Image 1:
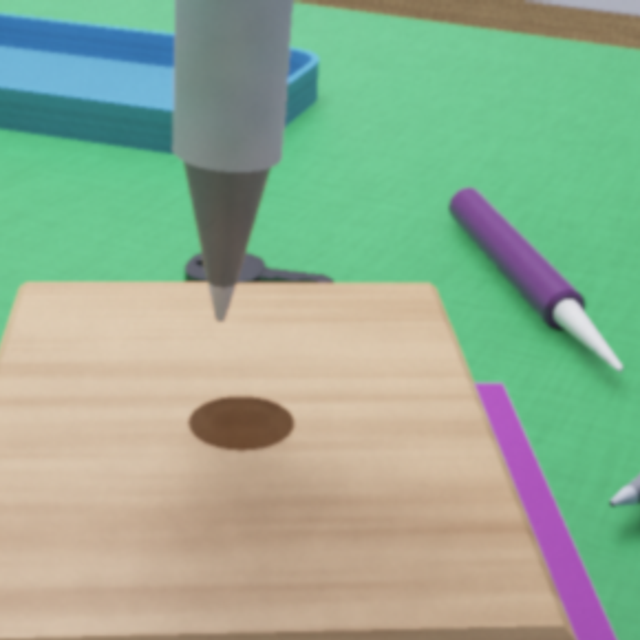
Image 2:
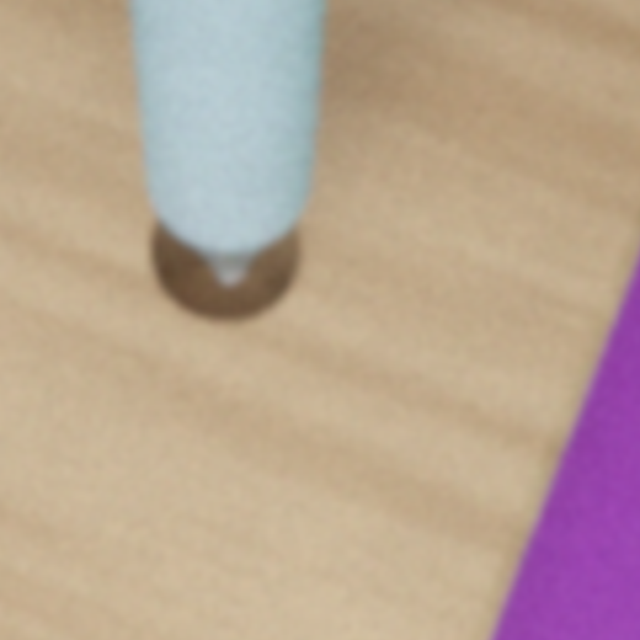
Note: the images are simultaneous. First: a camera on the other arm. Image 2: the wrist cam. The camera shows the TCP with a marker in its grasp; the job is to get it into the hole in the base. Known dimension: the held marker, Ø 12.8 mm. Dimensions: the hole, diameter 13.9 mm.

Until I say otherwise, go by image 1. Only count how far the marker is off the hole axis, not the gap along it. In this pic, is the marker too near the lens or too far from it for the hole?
Too far
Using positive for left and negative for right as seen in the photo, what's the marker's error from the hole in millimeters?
+2.7 mm
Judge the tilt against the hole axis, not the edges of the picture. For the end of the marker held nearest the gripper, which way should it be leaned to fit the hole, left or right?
left
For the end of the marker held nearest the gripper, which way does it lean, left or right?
right
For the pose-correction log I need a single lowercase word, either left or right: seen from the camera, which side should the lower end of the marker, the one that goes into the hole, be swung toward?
right
